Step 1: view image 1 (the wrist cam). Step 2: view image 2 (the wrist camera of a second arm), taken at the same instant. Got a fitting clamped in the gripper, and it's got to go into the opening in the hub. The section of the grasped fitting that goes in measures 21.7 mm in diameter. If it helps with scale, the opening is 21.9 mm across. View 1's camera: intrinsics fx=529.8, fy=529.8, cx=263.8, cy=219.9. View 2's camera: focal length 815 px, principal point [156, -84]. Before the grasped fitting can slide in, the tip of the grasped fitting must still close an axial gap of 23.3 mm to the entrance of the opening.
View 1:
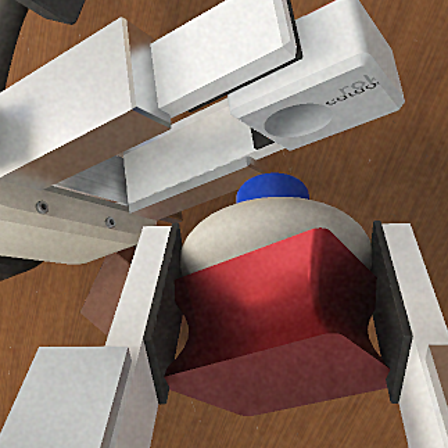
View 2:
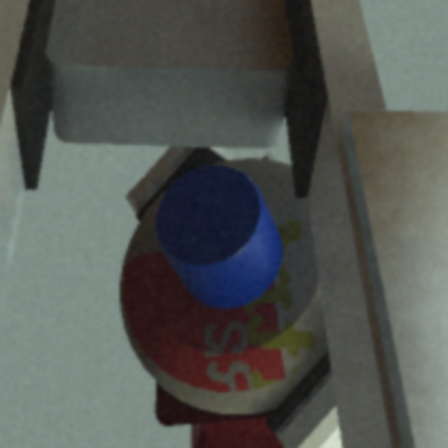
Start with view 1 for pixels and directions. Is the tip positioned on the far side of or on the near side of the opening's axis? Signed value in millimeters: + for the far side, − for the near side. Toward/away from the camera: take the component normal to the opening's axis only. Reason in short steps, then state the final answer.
View 1: tip at [272, 194], opening at [298, 121]
View 2: tip at [207, 212], opening at [174, 88]
Let g be the gap along the axis, d the offset away from view 1's camera, and s the offset to the right in view 1
s ≈ -11.7 mm
In view 1 it looks 19.7 mm out along the axis: 0.9 g + 0.44 d + 0.02 s = 19.7
In view 2 it looks 7.0 mm across the axis (right is positive): -0.91 d - 0.42 s = 7.0
Solving: g = 23.3 mm, d = -2.3 mm
Final answer: -2.3

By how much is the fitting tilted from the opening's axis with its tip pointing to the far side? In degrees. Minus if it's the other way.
19

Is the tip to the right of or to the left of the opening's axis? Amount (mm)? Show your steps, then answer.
Tip at [272, 194], opening at [298, 121]
Gap along the axis ≈ 23.3 mm
Pushed straight in, it lands at [261, 125]
Its miss has a component of 37.3 px left
Scale that way ≈ 3.2 px/mm
Offset = 37.3 / 3.2 = 11.7 mm
Final answer: 11.7 mm left

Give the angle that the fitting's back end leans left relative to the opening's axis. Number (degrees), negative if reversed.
4
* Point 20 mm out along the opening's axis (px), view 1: [309, 180]
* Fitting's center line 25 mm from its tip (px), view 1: [276, 267]
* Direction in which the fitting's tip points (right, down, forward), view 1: [-0.03, -0.82, 0.57]
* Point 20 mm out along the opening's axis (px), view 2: [172, 158]
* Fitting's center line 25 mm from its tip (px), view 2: [241, 275]
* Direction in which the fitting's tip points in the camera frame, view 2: [-0.32, -0.74, -0.59]
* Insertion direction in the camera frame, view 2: [0.01, -0.81, -0.58]
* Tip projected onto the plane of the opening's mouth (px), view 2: [213, 131]

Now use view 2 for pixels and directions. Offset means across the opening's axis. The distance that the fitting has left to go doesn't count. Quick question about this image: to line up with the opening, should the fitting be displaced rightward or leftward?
It should be displaced leftward.
